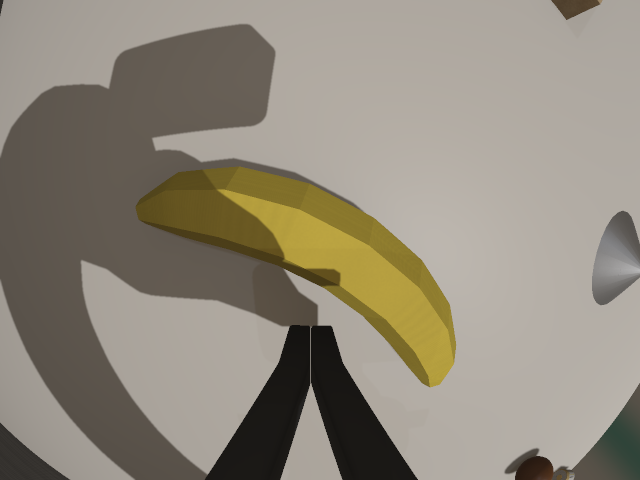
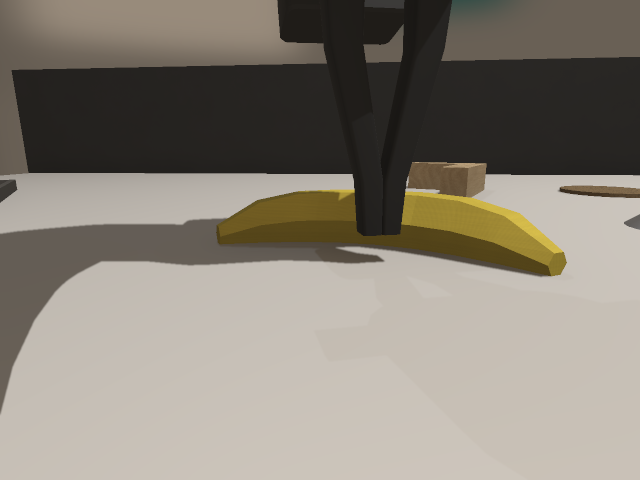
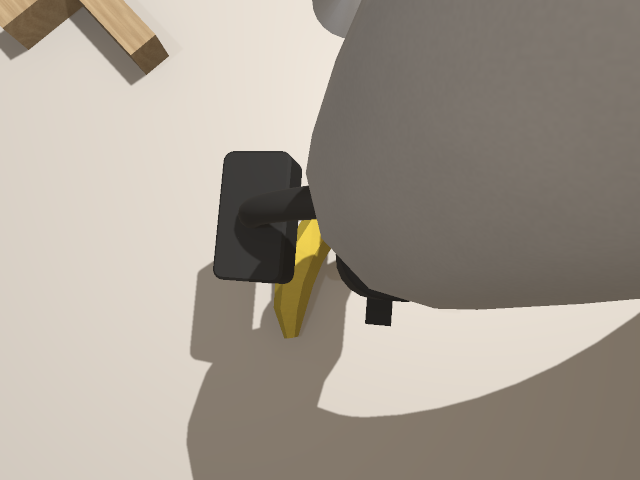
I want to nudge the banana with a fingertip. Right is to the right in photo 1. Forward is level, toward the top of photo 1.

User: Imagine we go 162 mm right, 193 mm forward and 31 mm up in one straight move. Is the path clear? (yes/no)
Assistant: no
